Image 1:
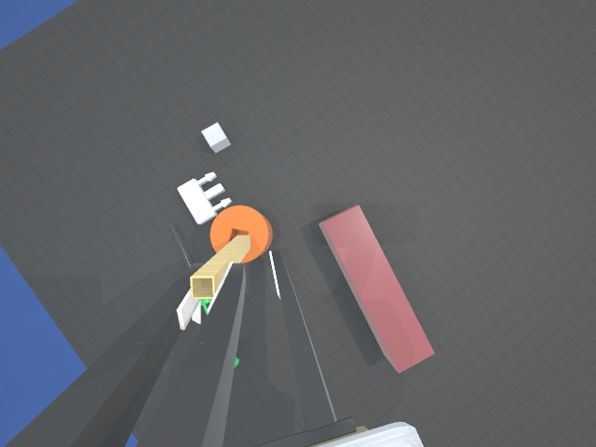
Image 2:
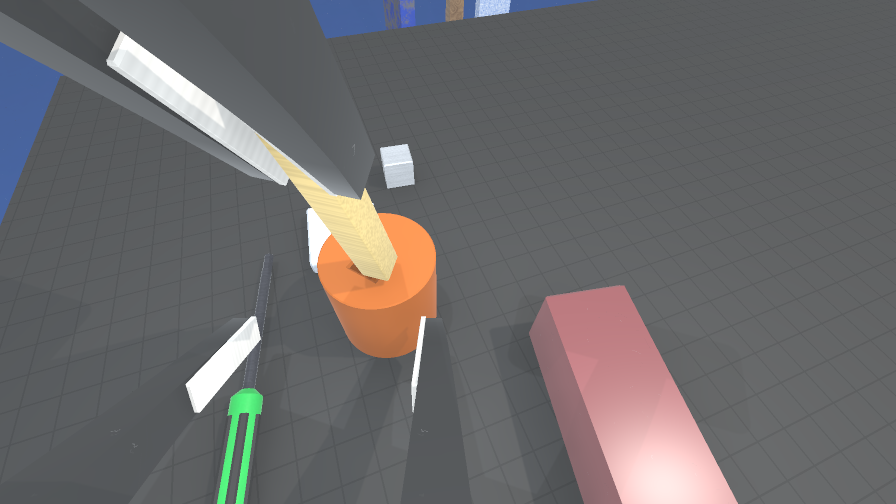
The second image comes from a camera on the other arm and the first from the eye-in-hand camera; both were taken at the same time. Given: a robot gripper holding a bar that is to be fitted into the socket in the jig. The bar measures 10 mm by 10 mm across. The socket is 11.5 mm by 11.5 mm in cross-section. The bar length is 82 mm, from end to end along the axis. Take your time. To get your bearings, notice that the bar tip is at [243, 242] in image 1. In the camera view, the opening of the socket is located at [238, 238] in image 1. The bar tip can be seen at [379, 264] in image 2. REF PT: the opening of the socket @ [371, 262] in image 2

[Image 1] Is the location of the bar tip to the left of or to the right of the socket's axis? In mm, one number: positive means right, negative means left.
5
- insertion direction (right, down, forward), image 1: [-0.03, 0.07, 1.00]

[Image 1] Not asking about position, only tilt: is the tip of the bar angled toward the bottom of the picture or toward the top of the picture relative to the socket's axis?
up

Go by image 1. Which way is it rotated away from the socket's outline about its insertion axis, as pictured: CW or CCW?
CCW
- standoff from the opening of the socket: 4 mm
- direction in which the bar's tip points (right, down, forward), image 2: [0.06, 0.41, 0.91]

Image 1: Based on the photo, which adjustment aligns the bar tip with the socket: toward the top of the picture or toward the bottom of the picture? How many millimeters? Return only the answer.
3 mm up

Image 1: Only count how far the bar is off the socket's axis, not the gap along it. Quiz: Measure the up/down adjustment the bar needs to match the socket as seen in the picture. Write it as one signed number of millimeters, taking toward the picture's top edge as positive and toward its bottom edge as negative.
+3 mm
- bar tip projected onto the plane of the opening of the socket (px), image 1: [244, 241]
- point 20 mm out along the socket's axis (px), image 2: [362, 226]

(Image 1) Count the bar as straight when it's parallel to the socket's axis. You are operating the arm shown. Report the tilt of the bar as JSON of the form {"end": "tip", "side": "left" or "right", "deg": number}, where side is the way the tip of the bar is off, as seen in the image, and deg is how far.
{"end": "tip", "side": "right", "deg": 2}

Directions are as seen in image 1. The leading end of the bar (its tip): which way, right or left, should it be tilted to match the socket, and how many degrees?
Left, 2°
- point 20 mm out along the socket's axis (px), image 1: [232, 238]

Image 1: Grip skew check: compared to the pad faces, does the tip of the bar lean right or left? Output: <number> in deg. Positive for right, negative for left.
0
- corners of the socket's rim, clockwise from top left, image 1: [232, 228], [247, 232], [243, 247], [228, 244]
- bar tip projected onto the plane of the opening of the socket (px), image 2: [381, 271]
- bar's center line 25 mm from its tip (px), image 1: [235, 251]
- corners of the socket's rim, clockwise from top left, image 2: [368, 244], [394, 257], [375, 280], [349, 266]

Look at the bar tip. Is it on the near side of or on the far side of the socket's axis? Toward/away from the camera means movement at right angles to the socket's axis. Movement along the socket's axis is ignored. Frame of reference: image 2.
near side

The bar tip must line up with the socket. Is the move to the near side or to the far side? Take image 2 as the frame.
far side
